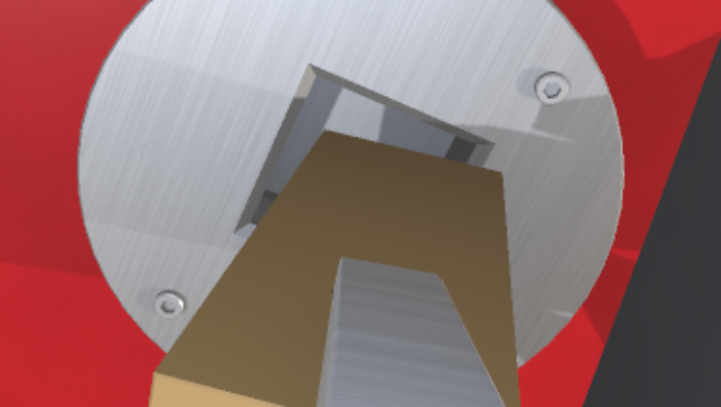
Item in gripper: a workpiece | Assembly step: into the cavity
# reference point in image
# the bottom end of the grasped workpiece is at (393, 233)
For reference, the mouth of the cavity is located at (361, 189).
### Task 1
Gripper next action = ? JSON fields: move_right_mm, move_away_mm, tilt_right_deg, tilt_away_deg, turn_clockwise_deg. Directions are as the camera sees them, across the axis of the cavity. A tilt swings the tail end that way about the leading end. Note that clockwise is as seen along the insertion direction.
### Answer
{"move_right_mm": -4.7, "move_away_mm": -3.0, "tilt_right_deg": 7, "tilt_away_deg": 8, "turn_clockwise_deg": 12}
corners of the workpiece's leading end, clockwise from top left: (325, 129), (502, 171), (458, 333), (291, 290)
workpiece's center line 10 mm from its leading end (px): (386, 257)
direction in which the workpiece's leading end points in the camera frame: [0.13, -0.28, 0.95]
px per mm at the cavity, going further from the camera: 5.8
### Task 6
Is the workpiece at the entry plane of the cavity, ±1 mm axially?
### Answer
no
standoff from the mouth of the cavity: 9.6 mm
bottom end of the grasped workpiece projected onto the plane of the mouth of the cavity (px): (391, 205)
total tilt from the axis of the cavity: 10°
